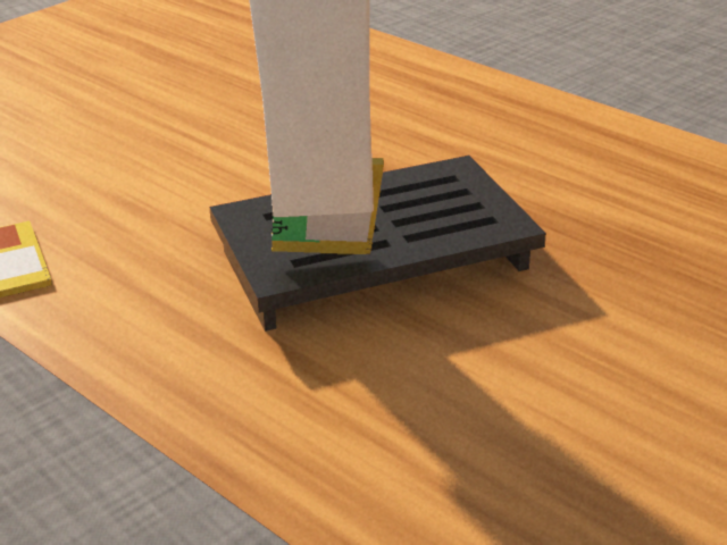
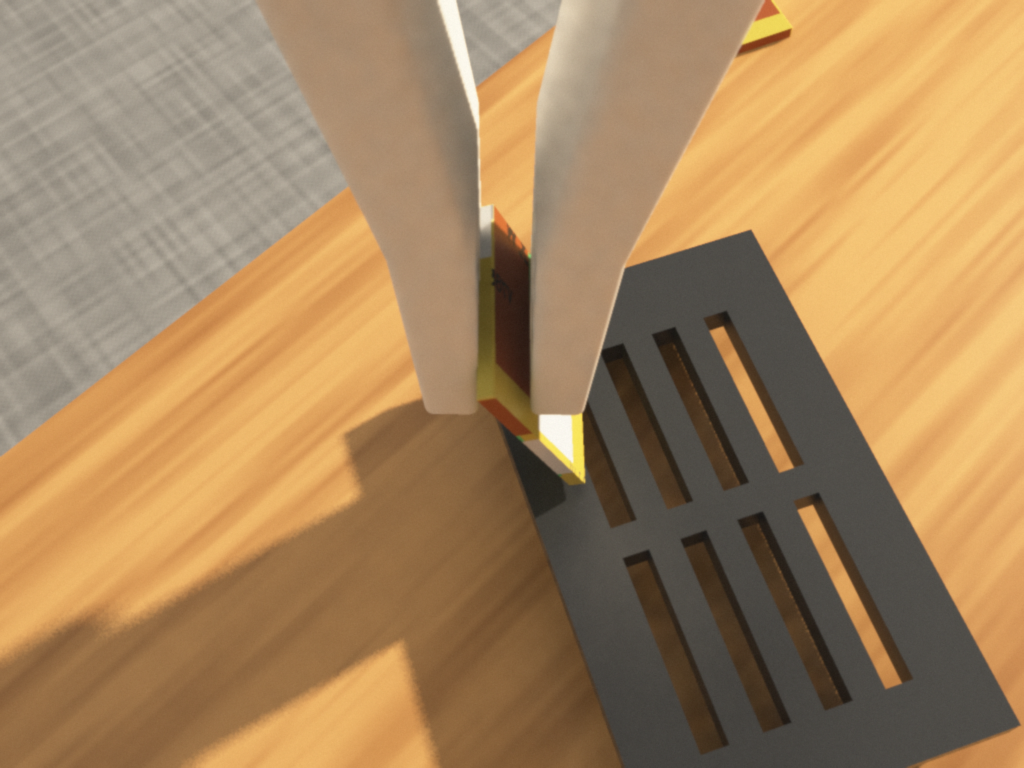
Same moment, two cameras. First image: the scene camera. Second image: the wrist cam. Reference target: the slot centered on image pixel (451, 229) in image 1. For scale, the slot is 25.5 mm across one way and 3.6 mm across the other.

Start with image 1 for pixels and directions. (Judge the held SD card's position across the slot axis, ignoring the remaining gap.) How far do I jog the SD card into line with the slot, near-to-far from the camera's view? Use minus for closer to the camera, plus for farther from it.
+13.4 mm
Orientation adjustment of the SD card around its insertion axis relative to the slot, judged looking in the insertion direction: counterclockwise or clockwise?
counterclockwise
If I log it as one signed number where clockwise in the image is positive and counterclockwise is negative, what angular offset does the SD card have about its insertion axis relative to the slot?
18°
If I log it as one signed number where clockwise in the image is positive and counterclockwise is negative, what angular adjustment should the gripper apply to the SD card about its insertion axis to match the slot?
-18°
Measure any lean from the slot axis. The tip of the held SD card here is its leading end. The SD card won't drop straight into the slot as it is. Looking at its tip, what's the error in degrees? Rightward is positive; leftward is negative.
-6°
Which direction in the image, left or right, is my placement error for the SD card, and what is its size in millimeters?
Left, 32.4 mm
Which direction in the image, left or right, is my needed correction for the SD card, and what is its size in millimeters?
Right, 32.4 mm
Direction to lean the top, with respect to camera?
Away from the camera.
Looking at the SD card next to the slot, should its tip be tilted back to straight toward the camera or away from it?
Its tip should be tilted back toward the camera.
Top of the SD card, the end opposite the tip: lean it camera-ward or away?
Away
